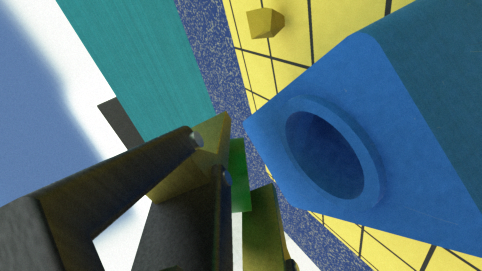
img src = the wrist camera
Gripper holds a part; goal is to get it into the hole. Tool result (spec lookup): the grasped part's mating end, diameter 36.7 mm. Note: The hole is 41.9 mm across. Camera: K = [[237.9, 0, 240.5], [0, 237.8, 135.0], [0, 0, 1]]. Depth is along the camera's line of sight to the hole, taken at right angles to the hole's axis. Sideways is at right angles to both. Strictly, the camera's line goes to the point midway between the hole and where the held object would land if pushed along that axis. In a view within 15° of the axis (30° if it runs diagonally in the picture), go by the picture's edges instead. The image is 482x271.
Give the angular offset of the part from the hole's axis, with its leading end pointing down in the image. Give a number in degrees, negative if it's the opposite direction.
27
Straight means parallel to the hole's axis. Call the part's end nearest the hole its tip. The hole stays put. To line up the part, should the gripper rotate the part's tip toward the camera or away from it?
Rotate the tip 13° away from the camera.
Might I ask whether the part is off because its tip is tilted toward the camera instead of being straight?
Yes
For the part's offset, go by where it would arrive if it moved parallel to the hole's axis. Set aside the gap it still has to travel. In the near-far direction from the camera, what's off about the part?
It's too far from the camera.
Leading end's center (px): (247, 173)
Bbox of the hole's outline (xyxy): [285, 111, 364, 199]
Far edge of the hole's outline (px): (299, 166)
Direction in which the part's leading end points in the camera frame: [0.99, -0.12, -0.02]
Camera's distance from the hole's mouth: 10.5 cm
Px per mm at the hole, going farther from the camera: 1.2
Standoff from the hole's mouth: 22.5 mm
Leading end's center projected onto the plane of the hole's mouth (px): (282, 150)
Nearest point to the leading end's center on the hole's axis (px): (276, 185)
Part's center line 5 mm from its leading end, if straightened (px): (239, 178)
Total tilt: 30 degrees
